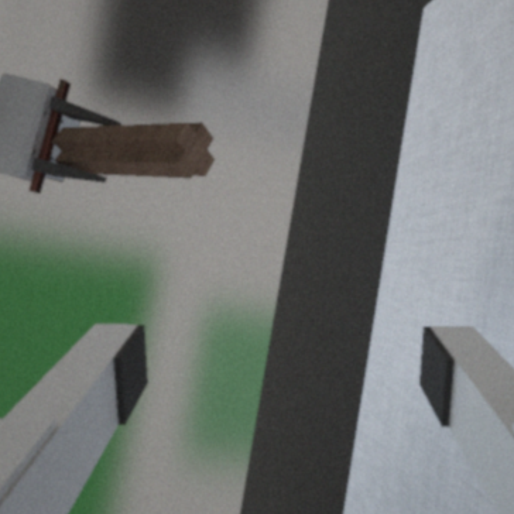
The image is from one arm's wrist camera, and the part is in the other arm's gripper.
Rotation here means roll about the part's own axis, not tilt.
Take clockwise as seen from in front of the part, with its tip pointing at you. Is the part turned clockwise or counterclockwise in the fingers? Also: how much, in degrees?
24° clockwise
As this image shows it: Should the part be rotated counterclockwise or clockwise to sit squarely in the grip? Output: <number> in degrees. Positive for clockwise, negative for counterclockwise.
-24
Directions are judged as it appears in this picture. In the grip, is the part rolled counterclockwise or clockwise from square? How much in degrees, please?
24° clockwise
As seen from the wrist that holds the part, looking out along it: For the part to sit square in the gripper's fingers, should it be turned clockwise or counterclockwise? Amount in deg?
24° clockwise
